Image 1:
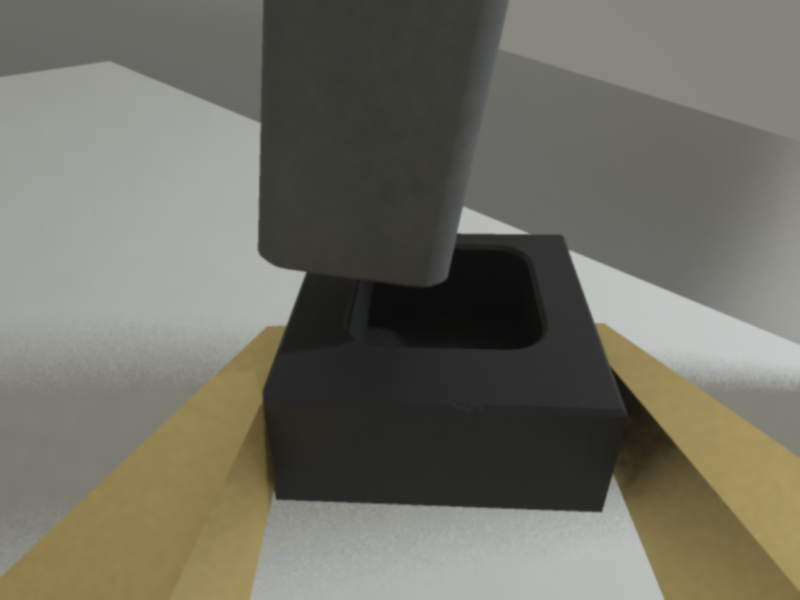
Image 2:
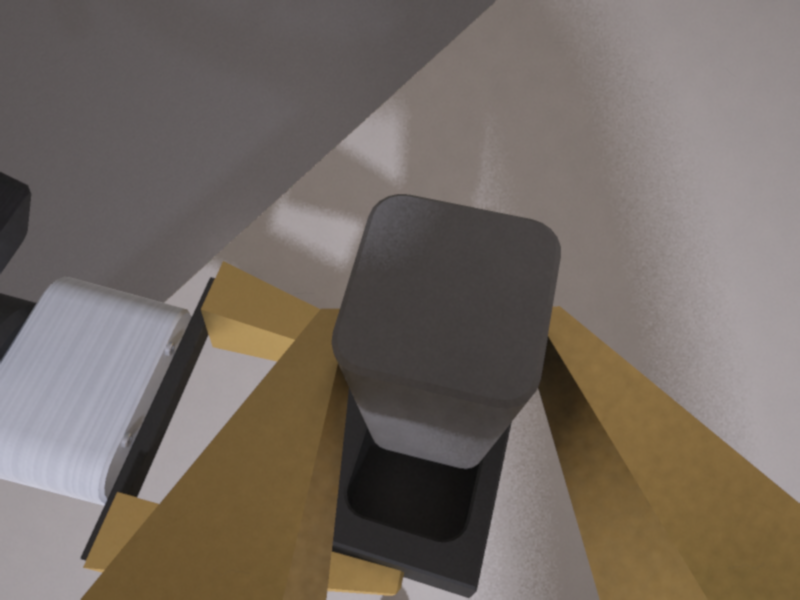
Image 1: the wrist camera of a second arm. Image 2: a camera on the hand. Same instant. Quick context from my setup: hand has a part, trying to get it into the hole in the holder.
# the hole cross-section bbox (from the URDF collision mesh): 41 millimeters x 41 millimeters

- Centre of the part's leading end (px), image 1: [358, 236]
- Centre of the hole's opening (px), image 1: [444, 289]
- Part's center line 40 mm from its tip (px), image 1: [382, 42]
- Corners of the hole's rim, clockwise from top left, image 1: [364, 244], [525, 246], [548, 347], [342, 342]
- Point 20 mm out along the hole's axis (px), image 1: [446, 208]
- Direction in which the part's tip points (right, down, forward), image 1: [-0.15, 0.83, 0.53]
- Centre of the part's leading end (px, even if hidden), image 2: [435, 402]
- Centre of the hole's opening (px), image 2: [416, 466]
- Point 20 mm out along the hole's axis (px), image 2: [417, 448]
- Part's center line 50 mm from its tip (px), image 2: [440, 362]
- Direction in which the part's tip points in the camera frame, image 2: [0.02, 0.38, 0.93]
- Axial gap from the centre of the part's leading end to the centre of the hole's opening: 12.6 mm
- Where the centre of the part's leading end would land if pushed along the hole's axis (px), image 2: [434, 415]
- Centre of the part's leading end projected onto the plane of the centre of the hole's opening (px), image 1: [361, 284]
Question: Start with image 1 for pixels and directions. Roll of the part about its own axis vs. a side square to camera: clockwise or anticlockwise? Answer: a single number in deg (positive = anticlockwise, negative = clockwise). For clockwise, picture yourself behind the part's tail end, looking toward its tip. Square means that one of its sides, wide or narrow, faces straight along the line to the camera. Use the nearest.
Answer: -1
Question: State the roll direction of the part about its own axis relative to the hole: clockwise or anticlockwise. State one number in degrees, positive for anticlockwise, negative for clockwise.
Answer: 2
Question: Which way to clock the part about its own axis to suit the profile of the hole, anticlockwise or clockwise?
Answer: Clockwise
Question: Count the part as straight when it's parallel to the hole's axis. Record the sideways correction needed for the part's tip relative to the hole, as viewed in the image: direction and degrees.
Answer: Right, 9°
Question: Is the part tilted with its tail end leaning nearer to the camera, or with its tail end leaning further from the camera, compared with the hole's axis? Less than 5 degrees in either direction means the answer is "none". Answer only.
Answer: none
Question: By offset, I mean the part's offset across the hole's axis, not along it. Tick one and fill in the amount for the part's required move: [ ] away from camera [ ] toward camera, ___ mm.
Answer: Toward camera, 2.4 mm
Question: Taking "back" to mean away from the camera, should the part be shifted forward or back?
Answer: forward
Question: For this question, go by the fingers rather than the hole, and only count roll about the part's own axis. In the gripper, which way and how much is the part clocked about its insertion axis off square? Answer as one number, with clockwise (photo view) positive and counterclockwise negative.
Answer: 14°
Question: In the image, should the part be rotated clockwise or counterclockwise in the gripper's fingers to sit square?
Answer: counterclockwise
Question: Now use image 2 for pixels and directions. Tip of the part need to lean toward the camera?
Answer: Yes
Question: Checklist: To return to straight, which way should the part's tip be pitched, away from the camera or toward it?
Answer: The tip should be pitched 9° toward the camera.
